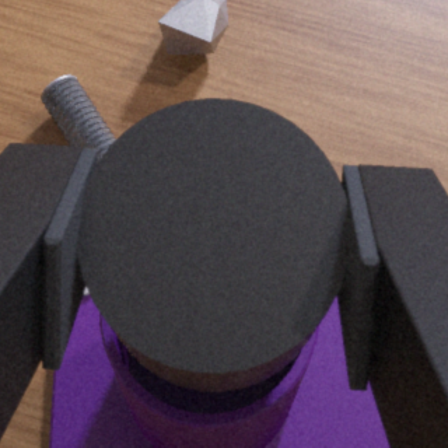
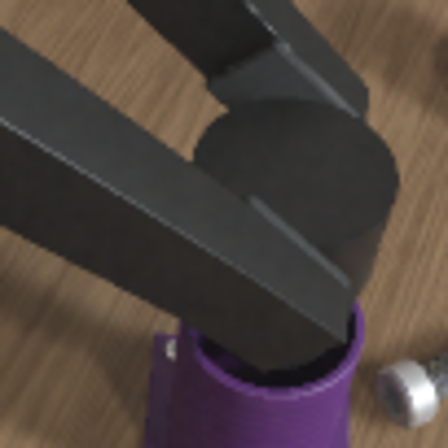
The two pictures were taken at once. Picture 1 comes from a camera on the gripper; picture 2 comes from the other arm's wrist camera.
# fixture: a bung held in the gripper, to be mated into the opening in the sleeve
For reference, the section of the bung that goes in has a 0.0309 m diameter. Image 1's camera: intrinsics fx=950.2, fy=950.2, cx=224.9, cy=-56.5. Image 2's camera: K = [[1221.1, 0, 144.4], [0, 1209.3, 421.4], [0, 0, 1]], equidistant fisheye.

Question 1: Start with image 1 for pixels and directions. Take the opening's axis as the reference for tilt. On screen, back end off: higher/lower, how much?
Lower, 2°
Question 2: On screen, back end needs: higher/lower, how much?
Higher, 2°
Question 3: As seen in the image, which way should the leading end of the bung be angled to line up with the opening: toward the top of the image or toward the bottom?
bottom
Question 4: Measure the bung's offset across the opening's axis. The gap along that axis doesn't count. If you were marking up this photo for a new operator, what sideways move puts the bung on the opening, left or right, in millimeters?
Left, 1.1 mm
